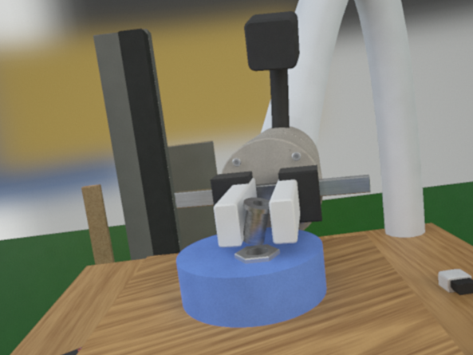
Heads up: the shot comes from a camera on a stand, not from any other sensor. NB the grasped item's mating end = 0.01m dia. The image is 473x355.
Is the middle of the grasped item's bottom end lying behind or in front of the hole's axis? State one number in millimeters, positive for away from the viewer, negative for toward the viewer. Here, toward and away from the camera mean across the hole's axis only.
0
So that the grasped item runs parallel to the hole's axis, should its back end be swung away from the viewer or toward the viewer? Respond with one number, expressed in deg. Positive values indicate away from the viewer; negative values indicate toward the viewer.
10
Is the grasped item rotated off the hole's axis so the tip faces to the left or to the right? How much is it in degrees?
14° left
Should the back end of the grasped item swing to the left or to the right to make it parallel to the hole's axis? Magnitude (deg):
14° left
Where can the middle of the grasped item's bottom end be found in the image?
(253, 240)
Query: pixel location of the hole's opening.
(256, 251)
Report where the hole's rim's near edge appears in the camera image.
(257, 254)
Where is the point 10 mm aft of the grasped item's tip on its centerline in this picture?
(256, 219)
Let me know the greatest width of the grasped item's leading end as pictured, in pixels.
22
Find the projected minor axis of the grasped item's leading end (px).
10
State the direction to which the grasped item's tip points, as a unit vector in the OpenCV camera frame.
[-0.12, 0.94, 0.33]
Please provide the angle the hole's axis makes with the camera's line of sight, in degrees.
71
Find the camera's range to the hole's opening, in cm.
20.4 cm
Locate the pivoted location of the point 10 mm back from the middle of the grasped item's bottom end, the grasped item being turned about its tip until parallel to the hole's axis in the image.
(250, 218)
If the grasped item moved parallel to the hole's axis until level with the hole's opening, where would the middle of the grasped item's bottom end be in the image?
(254, 251)
